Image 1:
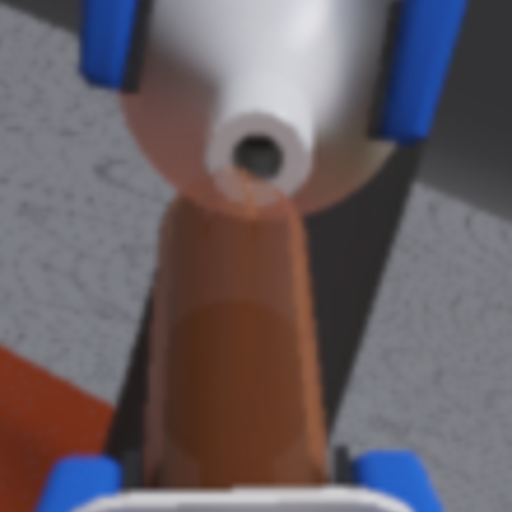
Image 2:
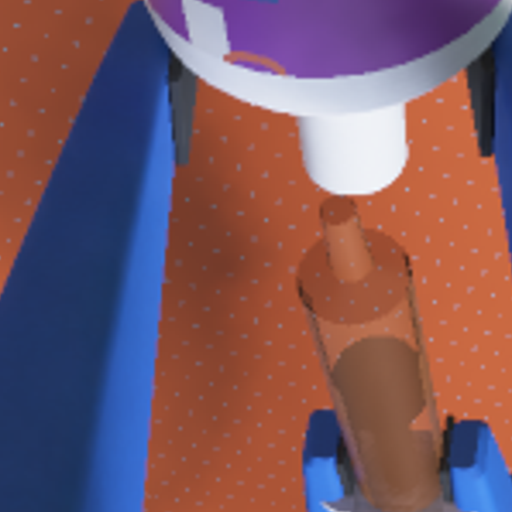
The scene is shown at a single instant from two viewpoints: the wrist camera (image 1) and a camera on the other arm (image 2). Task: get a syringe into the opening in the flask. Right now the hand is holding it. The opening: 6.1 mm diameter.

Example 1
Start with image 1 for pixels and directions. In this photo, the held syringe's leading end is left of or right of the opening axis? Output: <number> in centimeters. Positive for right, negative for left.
-0.28
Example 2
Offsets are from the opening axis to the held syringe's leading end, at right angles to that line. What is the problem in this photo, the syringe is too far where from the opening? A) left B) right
A
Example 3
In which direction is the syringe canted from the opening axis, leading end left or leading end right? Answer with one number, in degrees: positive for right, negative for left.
-3
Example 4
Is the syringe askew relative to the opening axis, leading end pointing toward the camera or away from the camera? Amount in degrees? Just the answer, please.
2° toward
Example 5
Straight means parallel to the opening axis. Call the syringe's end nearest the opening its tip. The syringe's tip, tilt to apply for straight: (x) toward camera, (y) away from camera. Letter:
y
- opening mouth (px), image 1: (257, 158)
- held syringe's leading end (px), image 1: (229, 184)
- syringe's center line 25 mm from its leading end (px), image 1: (231, 278)
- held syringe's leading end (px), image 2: (337, 209)
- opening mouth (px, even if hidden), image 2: (355, 156)
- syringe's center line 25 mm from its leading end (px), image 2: (362, 309)
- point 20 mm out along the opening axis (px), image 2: (365, 250)
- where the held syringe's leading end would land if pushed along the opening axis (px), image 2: (331, 158)
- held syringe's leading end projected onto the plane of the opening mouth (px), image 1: (233, 153)
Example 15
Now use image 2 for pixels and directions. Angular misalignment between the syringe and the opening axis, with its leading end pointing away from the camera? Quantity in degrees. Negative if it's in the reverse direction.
-1
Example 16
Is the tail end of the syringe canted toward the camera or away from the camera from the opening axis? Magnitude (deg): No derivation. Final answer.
1° away
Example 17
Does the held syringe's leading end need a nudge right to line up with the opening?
yes
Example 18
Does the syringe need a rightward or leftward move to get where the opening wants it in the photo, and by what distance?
Rightward, 2.8 mm
